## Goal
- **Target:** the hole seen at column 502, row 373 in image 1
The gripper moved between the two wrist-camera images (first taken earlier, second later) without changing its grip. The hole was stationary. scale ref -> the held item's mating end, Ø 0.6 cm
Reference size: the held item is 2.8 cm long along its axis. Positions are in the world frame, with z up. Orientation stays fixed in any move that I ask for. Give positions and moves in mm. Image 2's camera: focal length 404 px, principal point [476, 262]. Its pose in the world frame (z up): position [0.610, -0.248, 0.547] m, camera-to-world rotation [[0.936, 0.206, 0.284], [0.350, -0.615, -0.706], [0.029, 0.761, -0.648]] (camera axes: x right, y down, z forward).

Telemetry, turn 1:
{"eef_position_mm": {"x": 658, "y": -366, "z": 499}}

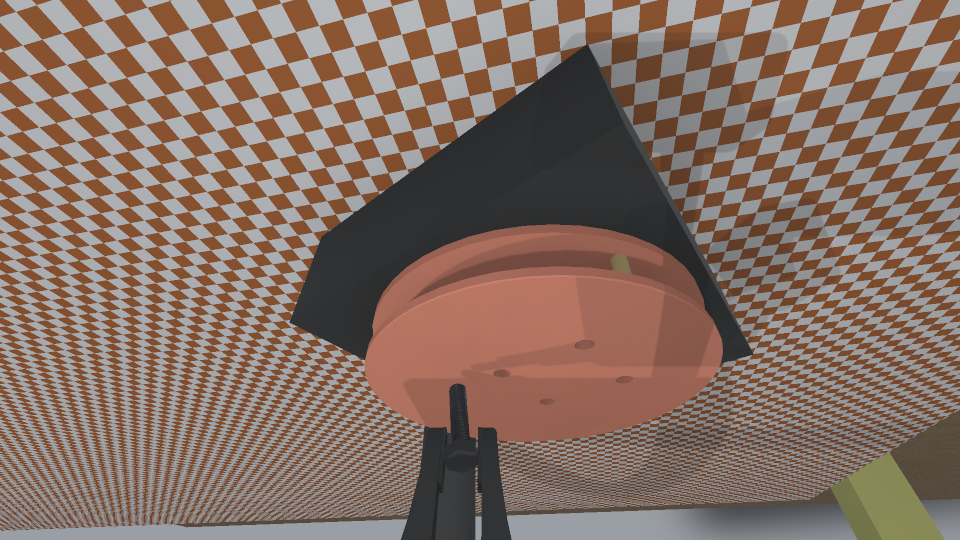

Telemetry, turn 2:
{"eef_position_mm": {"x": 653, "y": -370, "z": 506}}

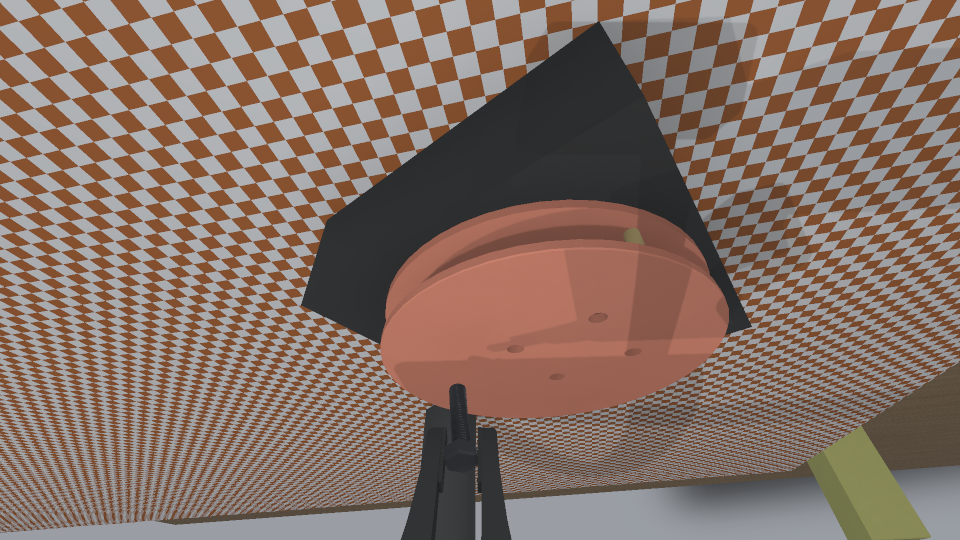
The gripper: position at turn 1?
{"x": 658, "y": -366, "z": 499}
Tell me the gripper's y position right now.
-370
